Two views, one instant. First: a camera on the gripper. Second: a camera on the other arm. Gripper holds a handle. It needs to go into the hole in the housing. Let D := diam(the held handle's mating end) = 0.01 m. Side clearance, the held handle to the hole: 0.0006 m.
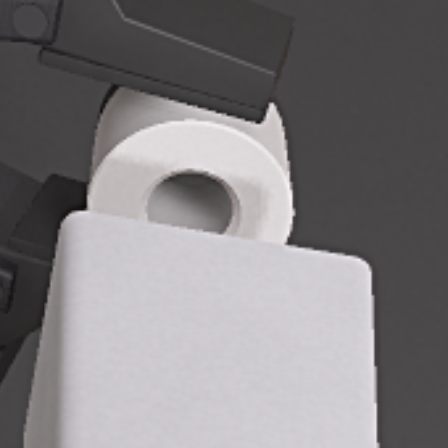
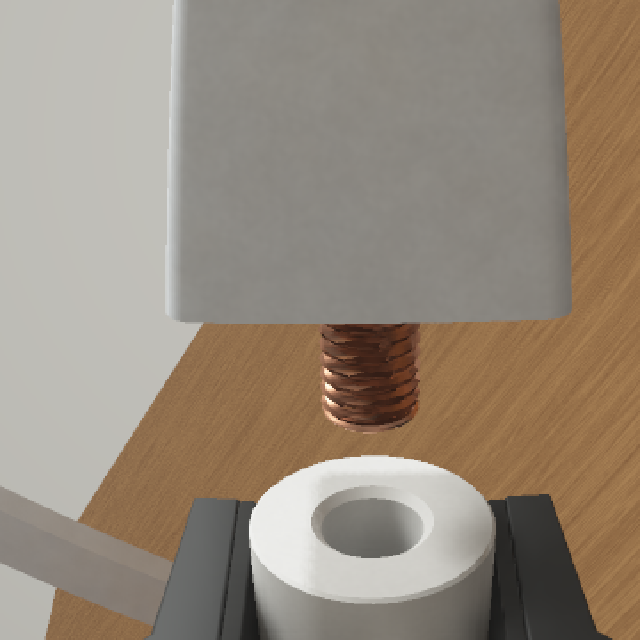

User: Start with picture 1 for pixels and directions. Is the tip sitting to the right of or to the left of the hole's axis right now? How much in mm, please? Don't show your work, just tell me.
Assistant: right, 0.2 mm
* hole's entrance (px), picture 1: (189, 214)
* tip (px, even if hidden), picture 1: (190, 273)
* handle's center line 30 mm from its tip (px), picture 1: (191, 433)
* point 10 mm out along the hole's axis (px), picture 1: (189, 255)
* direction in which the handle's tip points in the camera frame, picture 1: [-0.03, -0.40, 0.92]
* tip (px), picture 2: (370, 409)
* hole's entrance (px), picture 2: (372, 520)
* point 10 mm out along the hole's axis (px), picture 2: (371, 443)
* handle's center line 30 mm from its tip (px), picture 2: (367, 118)
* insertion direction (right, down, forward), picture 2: [0.01, 0.97, 0.23]
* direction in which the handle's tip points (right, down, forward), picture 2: [0.01, 0.97, 0.23]
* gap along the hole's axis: 14.1 mm
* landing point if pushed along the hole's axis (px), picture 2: (371, 519)
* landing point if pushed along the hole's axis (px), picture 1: (191, 214)
